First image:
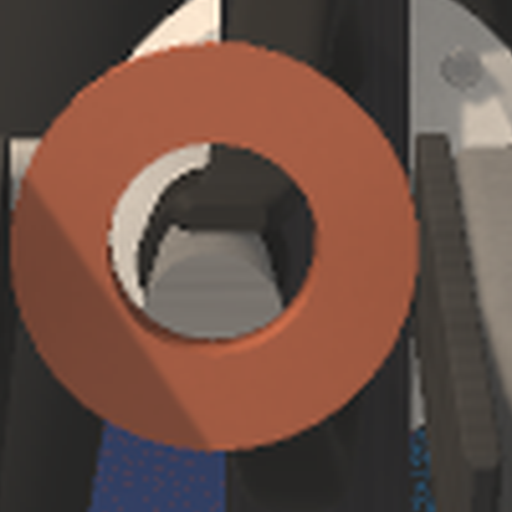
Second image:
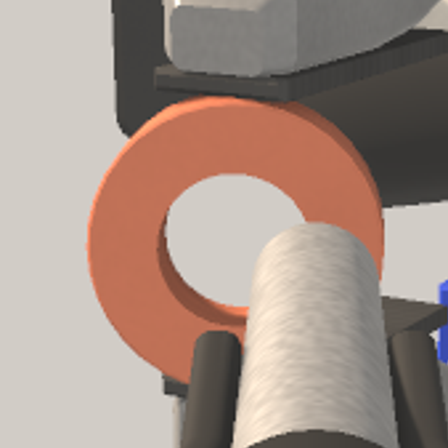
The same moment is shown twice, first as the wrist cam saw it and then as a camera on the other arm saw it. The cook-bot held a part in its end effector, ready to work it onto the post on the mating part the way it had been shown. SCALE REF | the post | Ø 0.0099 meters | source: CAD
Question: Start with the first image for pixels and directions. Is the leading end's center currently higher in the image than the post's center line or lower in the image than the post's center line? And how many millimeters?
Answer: 7 mm higher
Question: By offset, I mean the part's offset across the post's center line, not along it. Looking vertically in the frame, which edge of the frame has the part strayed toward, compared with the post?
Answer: The top edge
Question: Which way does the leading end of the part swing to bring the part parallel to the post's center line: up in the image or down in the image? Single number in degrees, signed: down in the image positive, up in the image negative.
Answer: +2.6
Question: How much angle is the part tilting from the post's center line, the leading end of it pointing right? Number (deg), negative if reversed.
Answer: -0.6
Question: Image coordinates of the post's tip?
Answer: [212, 325]
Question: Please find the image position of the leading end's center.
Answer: [213, 238]
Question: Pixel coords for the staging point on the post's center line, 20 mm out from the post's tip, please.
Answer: [212, 360]
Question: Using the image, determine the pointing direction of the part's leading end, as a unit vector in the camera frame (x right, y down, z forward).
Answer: [-0.01, -0.10, 0.99]
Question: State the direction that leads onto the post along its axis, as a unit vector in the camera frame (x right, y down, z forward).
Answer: [0.00, -0.06, 1.00]
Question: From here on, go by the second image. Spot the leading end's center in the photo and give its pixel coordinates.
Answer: [234, 251]
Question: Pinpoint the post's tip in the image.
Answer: [315, 284]
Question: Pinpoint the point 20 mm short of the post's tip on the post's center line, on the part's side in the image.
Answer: [315, 223]
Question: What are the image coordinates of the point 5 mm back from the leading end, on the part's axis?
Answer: [239, 237]
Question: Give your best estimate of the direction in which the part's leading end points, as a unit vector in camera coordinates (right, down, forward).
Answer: [-0.04, 0.29, -0.96]
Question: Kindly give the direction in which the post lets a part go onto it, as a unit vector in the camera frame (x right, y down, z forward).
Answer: [0.00, 0.30, -0.95]
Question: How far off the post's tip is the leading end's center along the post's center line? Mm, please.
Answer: 11 mm
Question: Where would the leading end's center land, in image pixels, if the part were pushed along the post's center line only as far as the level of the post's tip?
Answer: [228, 286]
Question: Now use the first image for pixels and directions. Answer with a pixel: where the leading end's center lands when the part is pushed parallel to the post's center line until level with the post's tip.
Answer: [213, 226]
